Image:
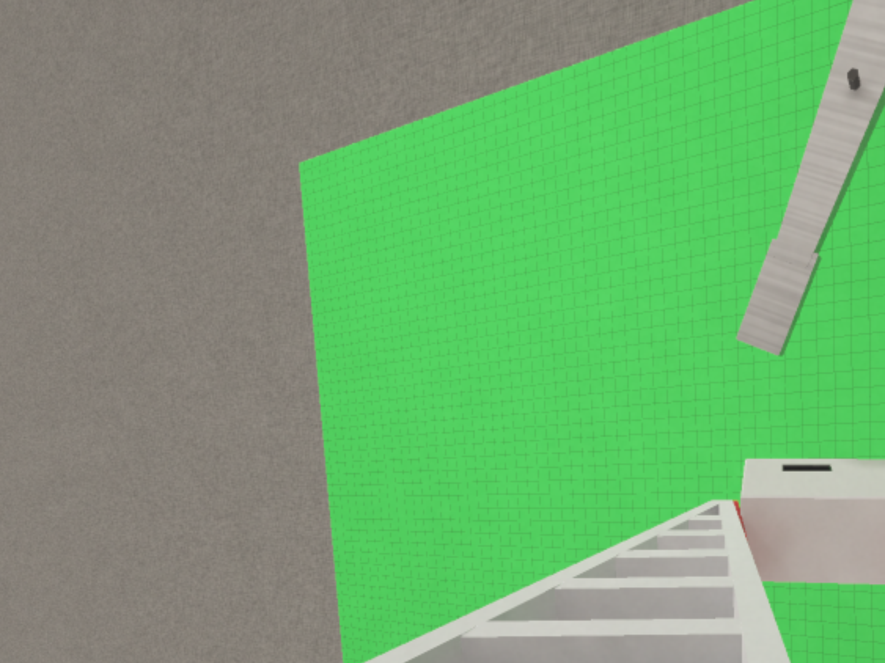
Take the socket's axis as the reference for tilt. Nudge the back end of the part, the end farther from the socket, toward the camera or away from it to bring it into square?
Toward the camera

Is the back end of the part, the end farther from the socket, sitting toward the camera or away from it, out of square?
Away from it

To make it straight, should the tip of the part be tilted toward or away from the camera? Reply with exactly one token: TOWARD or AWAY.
AWAY

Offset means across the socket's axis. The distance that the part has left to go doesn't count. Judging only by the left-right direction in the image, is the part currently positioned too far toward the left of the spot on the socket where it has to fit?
Yes

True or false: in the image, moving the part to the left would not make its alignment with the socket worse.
False

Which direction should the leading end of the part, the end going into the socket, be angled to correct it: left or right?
right
